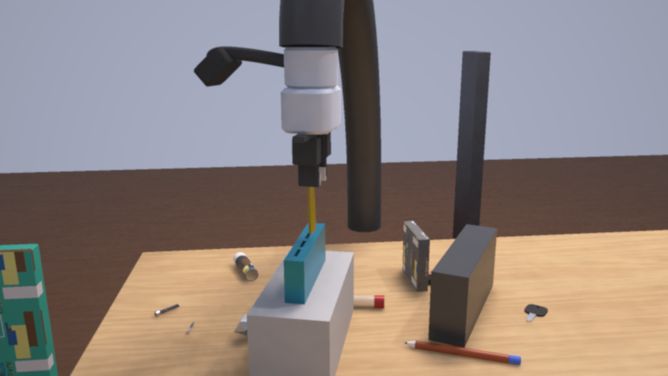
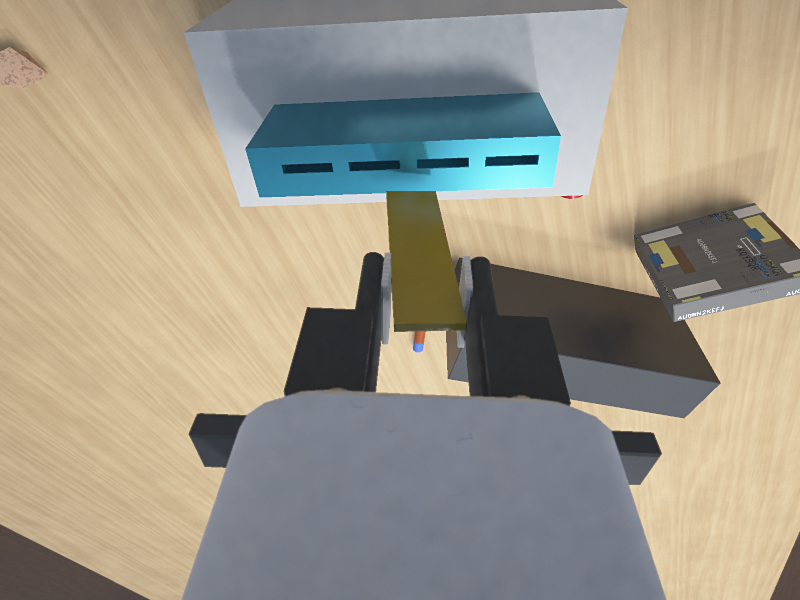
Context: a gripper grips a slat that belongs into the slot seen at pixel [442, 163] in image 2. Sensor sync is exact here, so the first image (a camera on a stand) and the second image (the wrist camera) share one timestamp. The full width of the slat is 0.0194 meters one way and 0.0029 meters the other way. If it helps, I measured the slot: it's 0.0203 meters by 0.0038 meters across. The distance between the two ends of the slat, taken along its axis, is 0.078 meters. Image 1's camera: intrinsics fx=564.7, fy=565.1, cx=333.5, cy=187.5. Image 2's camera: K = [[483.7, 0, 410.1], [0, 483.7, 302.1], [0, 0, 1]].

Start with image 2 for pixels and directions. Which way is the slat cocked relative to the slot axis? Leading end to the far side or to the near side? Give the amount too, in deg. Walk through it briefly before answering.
Leading end at [410, 194]
50 mm back along its center line: [421, 266]
If it were straight, that would be at [406, 273]
The difference has a component of 5.6 px to the near side
At about 2.52 px/mm, that's 5.6 / 2.52 = 2.2 mm
Its tail end leans asin(2.2 / 50) = 3° that way, so its leading end points to the far side
Answer: far side, 3°

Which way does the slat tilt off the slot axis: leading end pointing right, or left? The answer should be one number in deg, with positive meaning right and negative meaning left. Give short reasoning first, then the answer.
Leading end at [410, 194]
50 mm back along its center line: [421, 266]
If it were straight, that would be at [406, 273]
The difference has a component of 15.0 px right
At about 3.18 px/mm, that's 15.0 / 3.18 = 4.7 mm
Its tail end leans asin(4.7 / 50) = 5° that way, so its leading end points left
Answer: -5

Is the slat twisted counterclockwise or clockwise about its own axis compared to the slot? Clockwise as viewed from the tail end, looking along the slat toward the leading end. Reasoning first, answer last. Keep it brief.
Across its leading end, its midline runs from [386, 194] to [435, 194]
Matched to the slot, that would run from [386, 196] to [435, 192]
So it's rolled about 5° clockwise
Answer: clockwise

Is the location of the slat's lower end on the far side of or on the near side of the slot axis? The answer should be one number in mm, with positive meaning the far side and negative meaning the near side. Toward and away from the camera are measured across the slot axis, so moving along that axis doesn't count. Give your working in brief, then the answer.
Image 2: leading end at [410, 194], slot at [442, 163]
Image 1: leading end at [312, 232], slot at [307, 235]
Let g be the gap along the axis, d the offset away from image 2's camera, and s the offset to the right in image 2
s ≈ -12.4 mm
In image 2 it looks 10.8 mm out along the axis: 0.43 g + 0.9 d + 0.06 s = 10.8
In image 1 it looks 3.7 mm out along the axis: 0.94 g - 0.08 d + 0.33 s = 3.7
Solving: g = 9.0 mm, d = 8.5 mm
Answer: +8.5
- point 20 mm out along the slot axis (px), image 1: [307, 218]
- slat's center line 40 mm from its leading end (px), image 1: [311, 197]
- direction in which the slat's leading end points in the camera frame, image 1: [0.03, 0.99, 0.16]
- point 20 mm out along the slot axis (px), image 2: [443, 188]
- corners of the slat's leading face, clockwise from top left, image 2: [386, 190], [435, 190], [435, 197], [386, 197]
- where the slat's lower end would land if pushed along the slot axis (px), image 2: [411, 183]
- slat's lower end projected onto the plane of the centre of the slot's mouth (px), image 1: [312, 239]
